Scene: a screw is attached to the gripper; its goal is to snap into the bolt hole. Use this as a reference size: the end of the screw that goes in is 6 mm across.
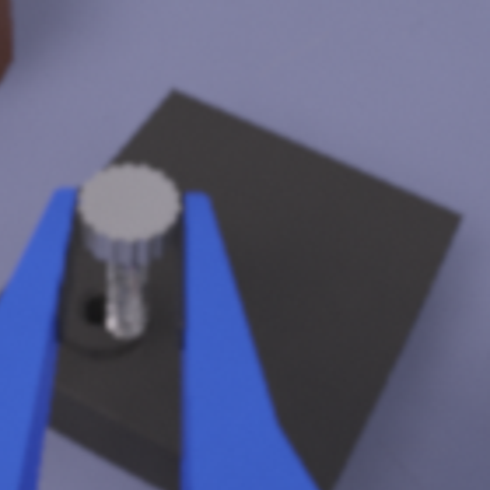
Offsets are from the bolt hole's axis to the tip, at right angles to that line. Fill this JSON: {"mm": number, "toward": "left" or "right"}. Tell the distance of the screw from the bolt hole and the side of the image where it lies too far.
{"mm": 4.2, "toward": "right"}

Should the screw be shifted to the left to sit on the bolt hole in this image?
Yes

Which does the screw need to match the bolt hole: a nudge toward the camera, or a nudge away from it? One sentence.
It needs a nudge away from the camera.

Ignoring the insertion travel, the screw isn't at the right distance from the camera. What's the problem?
It's too close to the camera.

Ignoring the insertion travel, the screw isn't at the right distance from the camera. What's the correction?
Move it farther from the camera.
